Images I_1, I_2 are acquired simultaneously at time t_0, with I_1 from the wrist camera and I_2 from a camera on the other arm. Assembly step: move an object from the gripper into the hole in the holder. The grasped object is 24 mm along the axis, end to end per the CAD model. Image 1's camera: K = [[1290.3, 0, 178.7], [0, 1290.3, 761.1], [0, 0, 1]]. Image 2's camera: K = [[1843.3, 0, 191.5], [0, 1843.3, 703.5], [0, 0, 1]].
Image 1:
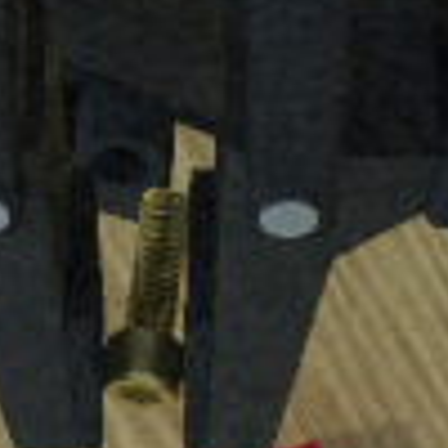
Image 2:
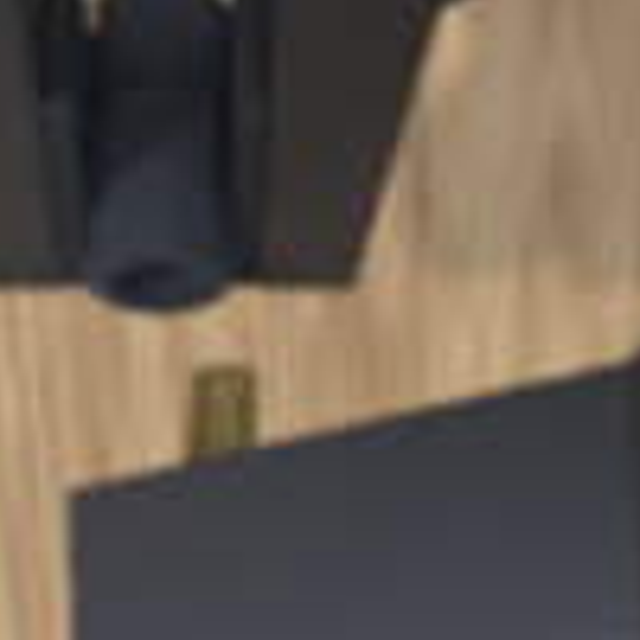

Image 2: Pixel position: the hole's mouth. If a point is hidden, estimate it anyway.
[159, 285]

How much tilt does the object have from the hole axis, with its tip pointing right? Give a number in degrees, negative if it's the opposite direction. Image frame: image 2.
+4

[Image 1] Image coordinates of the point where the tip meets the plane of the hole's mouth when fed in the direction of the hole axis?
[170, 157]

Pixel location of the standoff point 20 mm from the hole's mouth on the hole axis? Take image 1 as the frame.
[108, 320]

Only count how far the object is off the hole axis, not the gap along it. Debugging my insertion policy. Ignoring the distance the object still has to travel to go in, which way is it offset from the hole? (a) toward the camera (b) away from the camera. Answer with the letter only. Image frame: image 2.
b

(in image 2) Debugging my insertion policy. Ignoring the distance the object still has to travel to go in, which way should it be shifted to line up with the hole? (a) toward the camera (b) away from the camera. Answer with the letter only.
a

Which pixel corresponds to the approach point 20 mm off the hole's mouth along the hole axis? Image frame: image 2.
[158, 537]

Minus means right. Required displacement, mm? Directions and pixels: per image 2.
5 mm

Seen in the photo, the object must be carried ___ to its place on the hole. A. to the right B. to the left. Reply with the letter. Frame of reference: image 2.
B

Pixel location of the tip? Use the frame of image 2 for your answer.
[223, 377]

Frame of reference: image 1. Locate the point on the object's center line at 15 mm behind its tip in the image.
[150, 320]

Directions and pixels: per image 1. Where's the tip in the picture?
[167, 201]

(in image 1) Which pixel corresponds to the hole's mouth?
[119, 166]

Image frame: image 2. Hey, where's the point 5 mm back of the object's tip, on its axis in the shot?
[219, 437]

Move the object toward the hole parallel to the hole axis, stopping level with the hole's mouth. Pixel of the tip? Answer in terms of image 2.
[222, 309]

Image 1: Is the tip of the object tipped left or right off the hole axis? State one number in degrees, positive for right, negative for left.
+4
